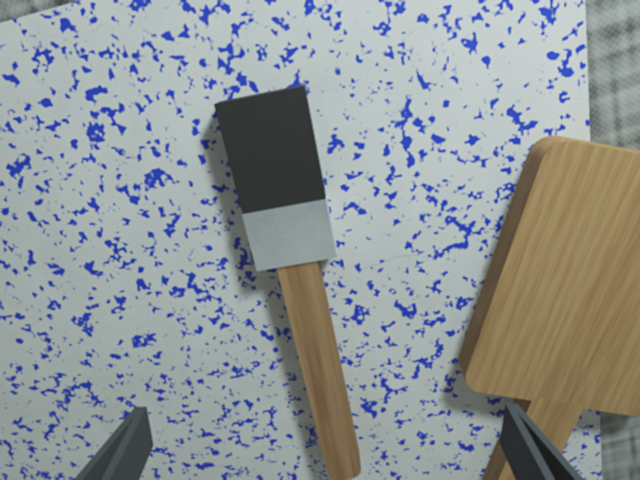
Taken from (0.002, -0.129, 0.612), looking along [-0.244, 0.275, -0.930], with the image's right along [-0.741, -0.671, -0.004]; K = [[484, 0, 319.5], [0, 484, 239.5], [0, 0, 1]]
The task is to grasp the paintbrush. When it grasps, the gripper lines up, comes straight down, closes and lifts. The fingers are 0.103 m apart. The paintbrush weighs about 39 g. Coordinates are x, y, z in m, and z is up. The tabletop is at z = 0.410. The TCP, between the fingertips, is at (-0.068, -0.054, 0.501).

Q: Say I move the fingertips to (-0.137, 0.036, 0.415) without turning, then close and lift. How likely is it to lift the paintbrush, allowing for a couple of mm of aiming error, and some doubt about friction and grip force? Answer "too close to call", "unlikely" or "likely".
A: too close to call

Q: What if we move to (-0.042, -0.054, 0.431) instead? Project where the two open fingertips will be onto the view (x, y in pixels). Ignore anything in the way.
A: (154, 271) and (403, 268)
